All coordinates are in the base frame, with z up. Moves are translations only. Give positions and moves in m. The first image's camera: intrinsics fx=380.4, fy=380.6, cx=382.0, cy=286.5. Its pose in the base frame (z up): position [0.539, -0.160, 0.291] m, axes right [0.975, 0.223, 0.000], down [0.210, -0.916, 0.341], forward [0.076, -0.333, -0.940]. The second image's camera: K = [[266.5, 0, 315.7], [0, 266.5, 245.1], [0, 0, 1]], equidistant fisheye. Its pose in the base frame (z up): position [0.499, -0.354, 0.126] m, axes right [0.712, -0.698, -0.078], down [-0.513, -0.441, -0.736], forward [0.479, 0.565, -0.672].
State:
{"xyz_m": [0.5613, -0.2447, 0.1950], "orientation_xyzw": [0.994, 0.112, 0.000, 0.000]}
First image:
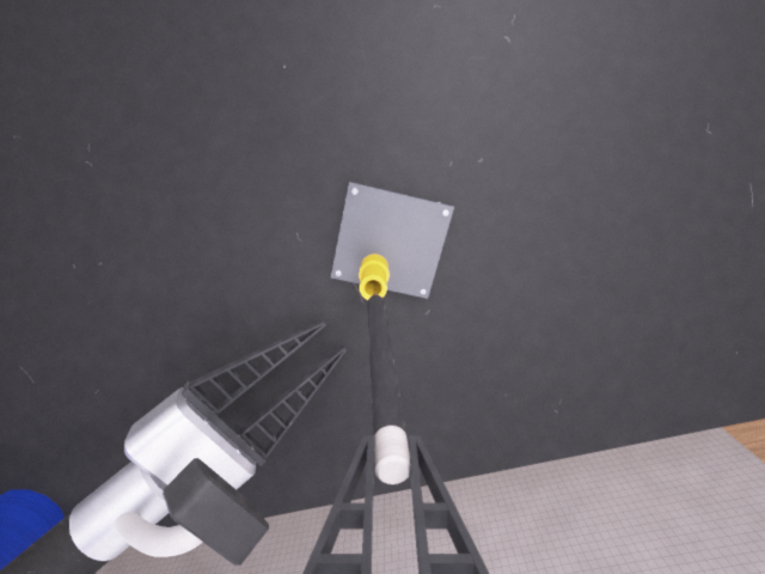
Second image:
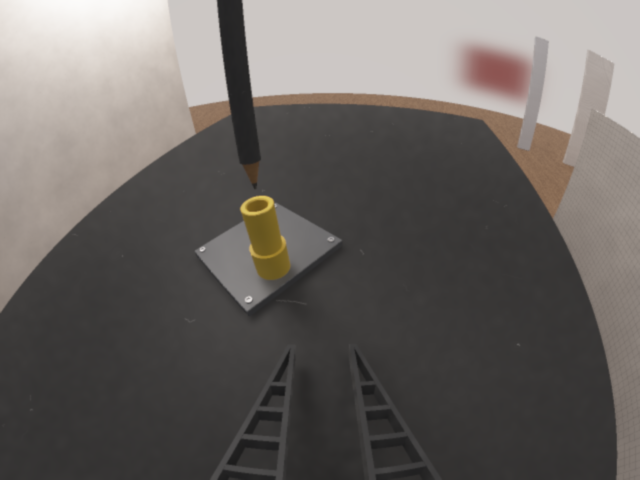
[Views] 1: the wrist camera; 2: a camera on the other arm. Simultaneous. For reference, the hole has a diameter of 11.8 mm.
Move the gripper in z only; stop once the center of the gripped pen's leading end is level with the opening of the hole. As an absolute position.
[0.5613, -0.2447, 0.1860]
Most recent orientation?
[0.994, 0.112, 0.000, 0.000]
